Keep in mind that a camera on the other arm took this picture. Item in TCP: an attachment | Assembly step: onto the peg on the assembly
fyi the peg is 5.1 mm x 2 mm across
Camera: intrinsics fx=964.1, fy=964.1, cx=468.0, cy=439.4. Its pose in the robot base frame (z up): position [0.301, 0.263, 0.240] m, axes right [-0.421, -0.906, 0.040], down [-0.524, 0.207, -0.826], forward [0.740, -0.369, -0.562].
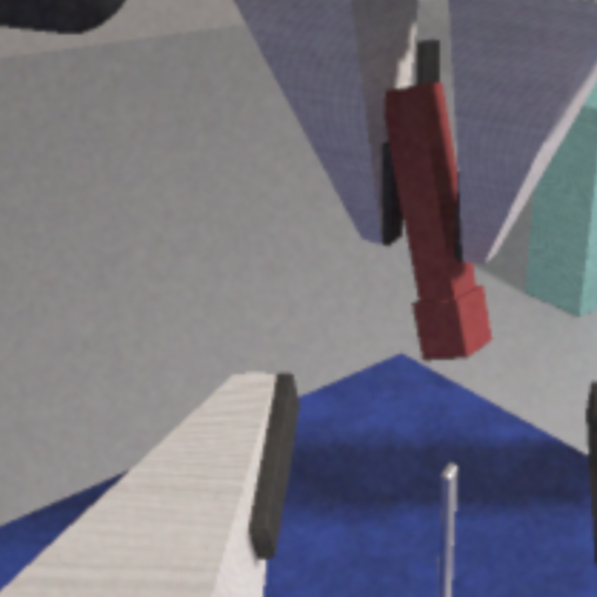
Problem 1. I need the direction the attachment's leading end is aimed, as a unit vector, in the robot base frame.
[-0.33, -0.07, -0.94]
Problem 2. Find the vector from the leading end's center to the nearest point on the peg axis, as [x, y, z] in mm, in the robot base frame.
[-2.9, 2.4, 0.0]
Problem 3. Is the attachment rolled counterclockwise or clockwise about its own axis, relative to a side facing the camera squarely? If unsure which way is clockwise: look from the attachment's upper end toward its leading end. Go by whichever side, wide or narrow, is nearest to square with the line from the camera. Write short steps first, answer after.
Across its leading end, its midline runs from [435, 352] to [481, 349]
Square to the camera, that would run from [433, 355] to [483, 346]
So it's rolled about 26° clockwise
=> clockwise
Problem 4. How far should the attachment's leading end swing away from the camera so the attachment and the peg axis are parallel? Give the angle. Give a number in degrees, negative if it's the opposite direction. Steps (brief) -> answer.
If it were straight, the attachment would be seen about 61° from end-on
It's seen about 77° from end-on
Its upper end leans 77 - 61 = 16° away from the camera, so its leading end points toward the camera
=> 16
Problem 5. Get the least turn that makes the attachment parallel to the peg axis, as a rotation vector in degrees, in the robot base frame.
[4, -19, 0]
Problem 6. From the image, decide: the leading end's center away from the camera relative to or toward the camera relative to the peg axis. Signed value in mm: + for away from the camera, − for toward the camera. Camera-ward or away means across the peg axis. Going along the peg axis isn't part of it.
3.7
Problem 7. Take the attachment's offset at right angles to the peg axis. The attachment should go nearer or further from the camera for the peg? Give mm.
Nearer, 3.7 mm.
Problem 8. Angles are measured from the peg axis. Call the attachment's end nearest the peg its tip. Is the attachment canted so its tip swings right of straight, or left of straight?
Right
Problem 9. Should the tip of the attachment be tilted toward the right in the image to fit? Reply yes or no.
no
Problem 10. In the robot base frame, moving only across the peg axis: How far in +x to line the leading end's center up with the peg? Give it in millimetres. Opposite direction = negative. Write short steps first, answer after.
Move right ≈ -0.9 mm, along [-0.43, -0.90, 0.00]
Move away from the camera ≈ -3.7 mm, along [0.90, -0.43, 0.00]
x: -0.9 × -0.43 + -3.7 × 0.9 = -2.9 mm
=> -2.9
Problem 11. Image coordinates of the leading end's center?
[458, 350]
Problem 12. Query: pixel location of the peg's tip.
[449, 469]
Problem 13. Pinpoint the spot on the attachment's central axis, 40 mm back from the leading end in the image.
[420, 135]
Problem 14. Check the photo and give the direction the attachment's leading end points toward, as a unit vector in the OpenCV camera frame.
[0.17, 0.94, 0.31]
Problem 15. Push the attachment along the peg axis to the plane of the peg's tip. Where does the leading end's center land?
[453, 459]
